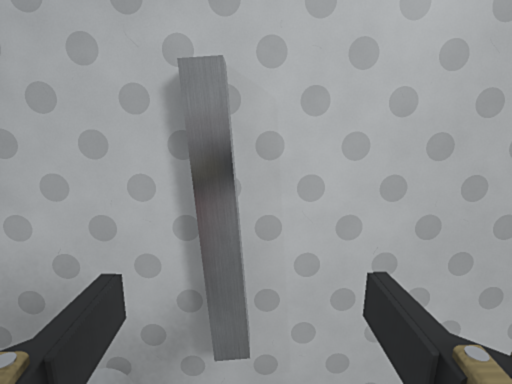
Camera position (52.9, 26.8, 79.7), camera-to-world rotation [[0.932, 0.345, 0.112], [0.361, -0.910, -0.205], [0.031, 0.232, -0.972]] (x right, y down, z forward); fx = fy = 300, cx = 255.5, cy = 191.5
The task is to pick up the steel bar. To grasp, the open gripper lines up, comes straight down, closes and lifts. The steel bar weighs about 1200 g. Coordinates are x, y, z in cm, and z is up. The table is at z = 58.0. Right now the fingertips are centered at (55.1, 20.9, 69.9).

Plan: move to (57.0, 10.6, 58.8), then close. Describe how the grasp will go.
It swings in the fingers, since they grip too far from its center of mass.

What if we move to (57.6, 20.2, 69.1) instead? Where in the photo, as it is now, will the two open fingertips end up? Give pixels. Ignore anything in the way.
(188, 318) and (402, 316)

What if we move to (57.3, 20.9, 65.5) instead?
(199, 260) and (368, 259)
